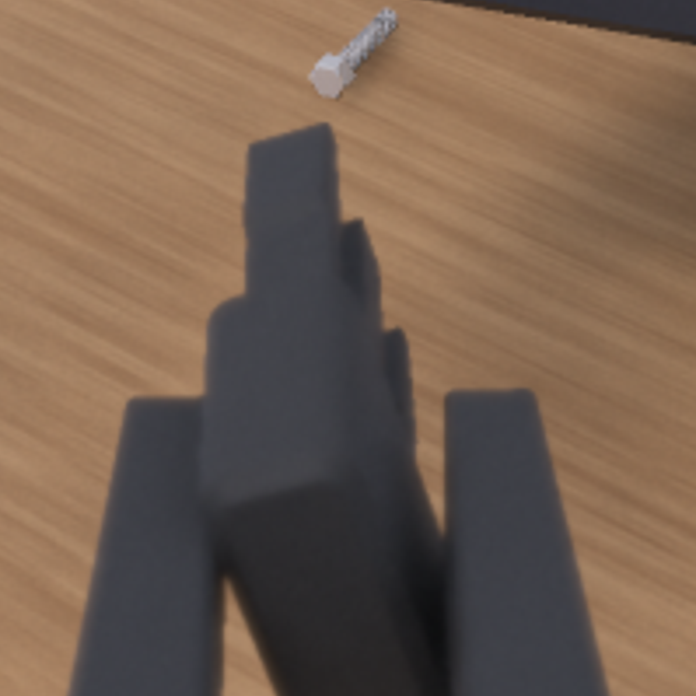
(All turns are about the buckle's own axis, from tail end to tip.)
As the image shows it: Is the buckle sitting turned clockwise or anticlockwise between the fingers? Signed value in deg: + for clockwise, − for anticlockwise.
-16.4
